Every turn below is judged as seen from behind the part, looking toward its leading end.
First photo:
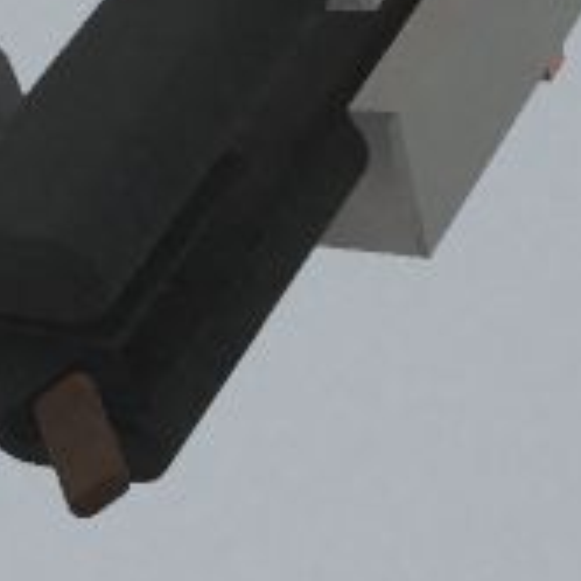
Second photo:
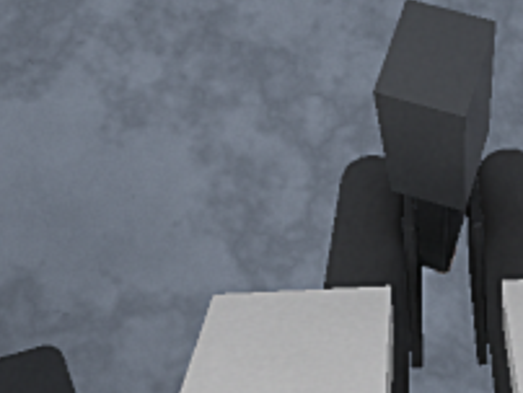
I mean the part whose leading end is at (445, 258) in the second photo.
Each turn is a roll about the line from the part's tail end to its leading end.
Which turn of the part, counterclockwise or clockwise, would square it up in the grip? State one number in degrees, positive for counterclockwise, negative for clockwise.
20
